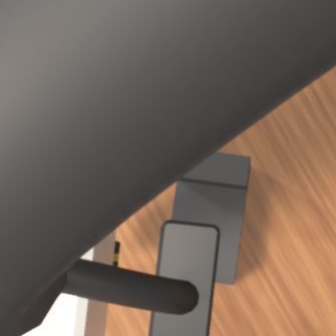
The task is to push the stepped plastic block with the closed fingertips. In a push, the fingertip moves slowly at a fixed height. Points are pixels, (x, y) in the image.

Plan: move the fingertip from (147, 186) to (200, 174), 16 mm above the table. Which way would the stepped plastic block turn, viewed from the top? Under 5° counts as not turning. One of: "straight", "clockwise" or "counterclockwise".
clockwise
